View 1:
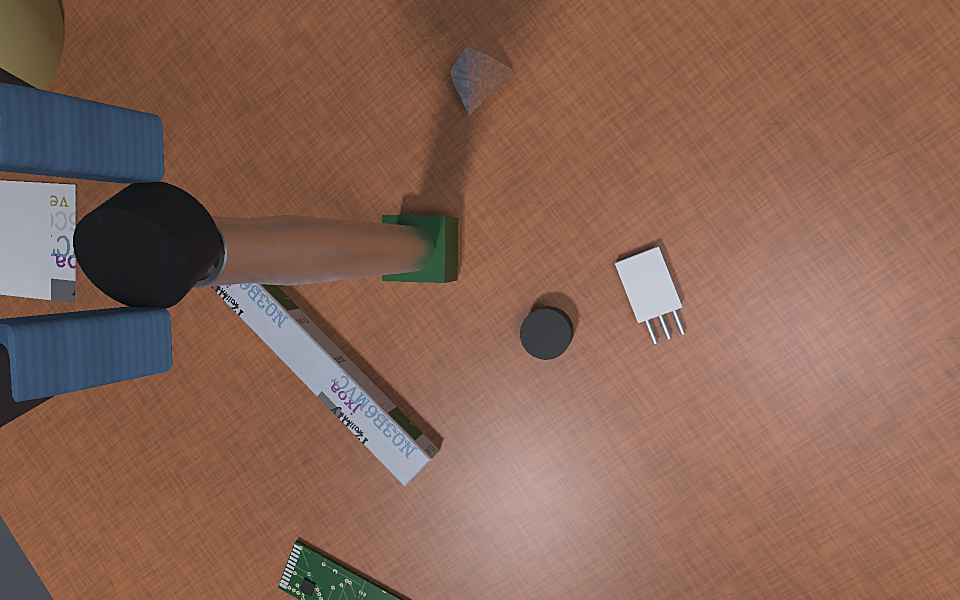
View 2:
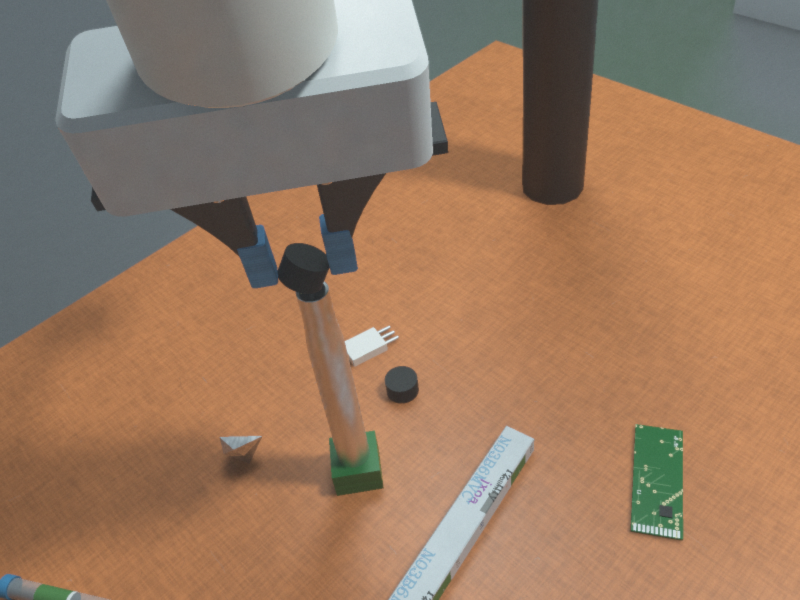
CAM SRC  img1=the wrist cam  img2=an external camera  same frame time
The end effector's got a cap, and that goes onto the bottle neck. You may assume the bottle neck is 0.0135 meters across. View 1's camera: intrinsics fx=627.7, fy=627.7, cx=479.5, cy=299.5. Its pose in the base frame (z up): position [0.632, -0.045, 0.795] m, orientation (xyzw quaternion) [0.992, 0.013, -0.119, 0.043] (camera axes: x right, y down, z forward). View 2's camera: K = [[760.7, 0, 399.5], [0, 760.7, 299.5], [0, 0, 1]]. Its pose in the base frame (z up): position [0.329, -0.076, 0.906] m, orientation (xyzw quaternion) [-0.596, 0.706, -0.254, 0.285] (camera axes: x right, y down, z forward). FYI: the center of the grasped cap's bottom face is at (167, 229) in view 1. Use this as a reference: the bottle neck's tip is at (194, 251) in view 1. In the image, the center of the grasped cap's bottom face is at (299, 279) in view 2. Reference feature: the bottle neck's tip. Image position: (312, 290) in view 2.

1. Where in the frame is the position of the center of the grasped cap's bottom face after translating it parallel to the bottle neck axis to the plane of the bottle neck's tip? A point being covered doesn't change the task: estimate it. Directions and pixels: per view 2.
(302, 291)
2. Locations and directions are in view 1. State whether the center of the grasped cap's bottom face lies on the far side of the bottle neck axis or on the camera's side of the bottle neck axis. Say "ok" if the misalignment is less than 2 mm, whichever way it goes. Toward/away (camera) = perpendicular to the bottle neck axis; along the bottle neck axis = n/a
ok
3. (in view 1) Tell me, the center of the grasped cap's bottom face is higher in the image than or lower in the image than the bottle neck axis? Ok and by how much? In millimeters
Higher, 3.8 mm
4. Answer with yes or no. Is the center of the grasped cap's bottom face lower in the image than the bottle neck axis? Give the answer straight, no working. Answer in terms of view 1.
No
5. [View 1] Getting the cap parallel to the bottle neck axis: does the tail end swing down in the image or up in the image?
Up
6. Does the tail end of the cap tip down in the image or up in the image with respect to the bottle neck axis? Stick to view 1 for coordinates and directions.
Down
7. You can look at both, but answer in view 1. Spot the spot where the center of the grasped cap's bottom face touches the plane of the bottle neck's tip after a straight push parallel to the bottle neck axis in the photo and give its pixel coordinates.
(193, 230)
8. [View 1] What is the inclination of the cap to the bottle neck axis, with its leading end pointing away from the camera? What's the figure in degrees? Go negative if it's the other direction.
8
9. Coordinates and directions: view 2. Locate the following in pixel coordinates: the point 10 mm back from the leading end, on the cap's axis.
(307, 259)
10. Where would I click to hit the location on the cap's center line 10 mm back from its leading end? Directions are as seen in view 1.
(136, 258)
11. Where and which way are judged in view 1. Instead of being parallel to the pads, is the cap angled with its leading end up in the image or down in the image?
Up
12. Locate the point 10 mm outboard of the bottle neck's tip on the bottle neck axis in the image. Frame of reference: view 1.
(154, 251)
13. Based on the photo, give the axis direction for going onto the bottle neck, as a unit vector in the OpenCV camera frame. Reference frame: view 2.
[0.10, 0.70, 0.71]
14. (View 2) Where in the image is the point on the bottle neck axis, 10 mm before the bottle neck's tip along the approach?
(307, 272)
